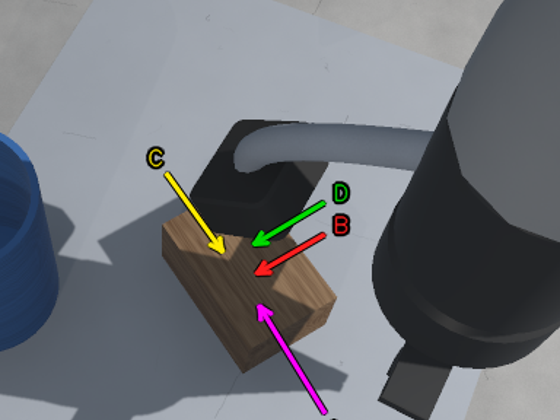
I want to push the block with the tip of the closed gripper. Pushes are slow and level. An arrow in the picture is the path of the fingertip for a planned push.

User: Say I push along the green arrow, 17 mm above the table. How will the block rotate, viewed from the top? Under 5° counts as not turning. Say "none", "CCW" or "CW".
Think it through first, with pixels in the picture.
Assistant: The push goes from (323, 203) to (254, 244).
In the picture, it goes mostly left.
The center of mass is at (244, 275).
The push's line passes above the center of mass.
Pushing left, above the center of mass, turns it counterclockwise.
Answer: CCW
